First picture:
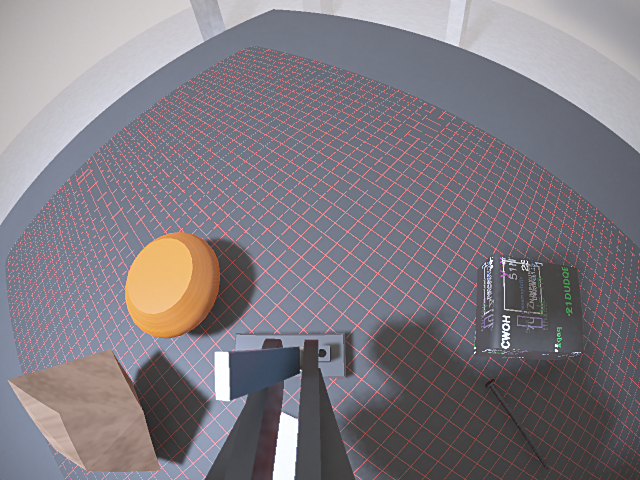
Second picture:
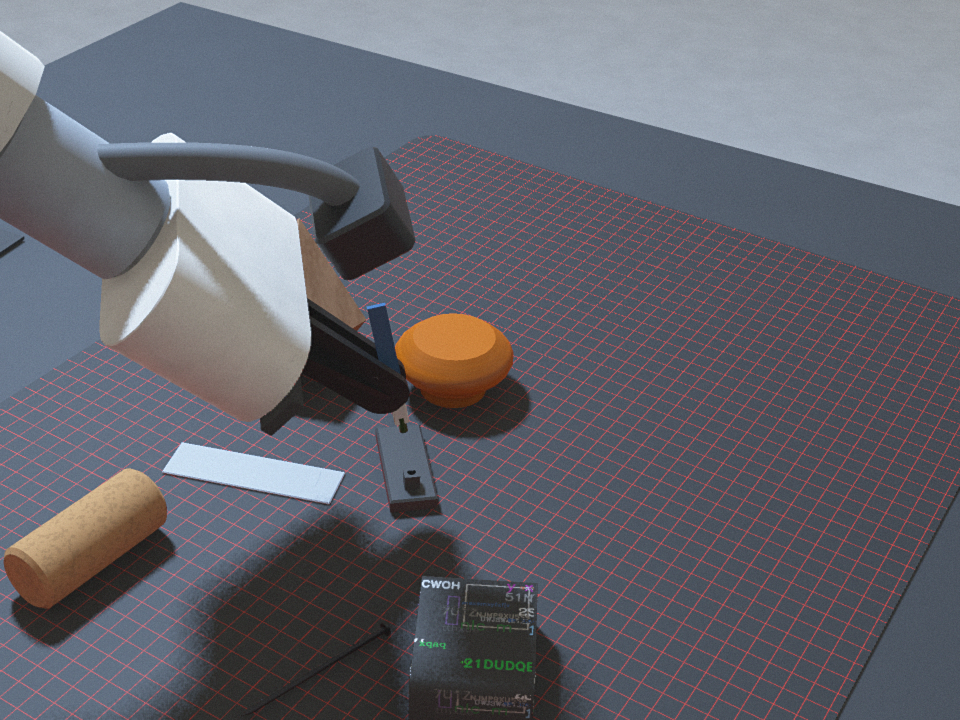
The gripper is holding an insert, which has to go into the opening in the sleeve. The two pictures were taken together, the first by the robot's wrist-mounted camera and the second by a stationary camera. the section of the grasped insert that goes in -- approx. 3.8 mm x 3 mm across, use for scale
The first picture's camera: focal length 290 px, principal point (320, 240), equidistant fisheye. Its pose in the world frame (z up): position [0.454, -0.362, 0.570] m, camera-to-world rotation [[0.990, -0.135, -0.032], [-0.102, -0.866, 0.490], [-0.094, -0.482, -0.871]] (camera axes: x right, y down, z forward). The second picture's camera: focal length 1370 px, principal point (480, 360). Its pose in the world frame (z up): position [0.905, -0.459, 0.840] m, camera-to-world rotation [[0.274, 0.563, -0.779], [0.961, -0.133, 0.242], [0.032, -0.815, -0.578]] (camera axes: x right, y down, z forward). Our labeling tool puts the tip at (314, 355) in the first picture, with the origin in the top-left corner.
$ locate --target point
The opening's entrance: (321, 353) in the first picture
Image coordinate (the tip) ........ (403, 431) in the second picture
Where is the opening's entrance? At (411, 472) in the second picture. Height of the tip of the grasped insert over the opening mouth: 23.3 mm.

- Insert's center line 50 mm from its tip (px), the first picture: (256, 369)
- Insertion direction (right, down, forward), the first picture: [0.09, 0.48, 0.87]
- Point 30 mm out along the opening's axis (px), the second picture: (411, 419)
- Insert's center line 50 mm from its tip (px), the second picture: (382, 333)
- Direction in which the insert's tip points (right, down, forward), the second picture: [0.16, 0.85, 0.50]
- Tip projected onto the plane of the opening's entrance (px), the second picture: (403, 471)
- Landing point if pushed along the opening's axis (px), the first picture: (320, 360)
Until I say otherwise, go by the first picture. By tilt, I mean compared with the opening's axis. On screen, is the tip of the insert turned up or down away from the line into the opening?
up
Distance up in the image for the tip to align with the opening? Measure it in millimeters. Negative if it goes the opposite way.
3.4
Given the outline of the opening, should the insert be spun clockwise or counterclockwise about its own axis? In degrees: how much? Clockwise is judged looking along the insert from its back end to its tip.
Hard to tell from this view: probably between 12° clockwise and 17° counterclockwise. A closer look or another angle would help.
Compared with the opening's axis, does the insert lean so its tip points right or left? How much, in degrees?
Right, 7°
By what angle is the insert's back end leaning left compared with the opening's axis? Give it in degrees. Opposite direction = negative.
7
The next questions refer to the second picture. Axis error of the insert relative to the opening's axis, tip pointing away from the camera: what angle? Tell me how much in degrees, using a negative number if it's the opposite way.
-6
